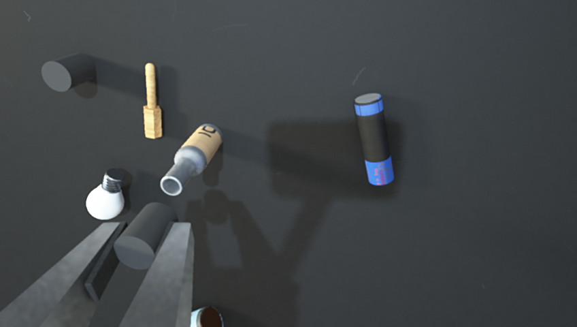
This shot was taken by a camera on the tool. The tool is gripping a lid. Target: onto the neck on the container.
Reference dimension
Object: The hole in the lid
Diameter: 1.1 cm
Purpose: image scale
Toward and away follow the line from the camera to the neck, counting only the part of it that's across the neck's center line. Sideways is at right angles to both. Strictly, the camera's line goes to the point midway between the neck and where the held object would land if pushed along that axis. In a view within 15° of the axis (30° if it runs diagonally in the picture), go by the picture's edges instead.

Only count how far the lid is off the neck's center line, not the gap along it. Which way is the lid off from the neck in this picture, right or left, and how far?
Right, 4.5 mm

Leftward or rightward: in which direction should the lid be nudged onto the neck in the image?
Leftward

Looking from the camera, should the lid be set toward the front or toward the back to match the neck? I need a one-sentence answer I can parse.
It should be set toward the front.

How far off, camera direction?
1.3 mm too far from the camera.
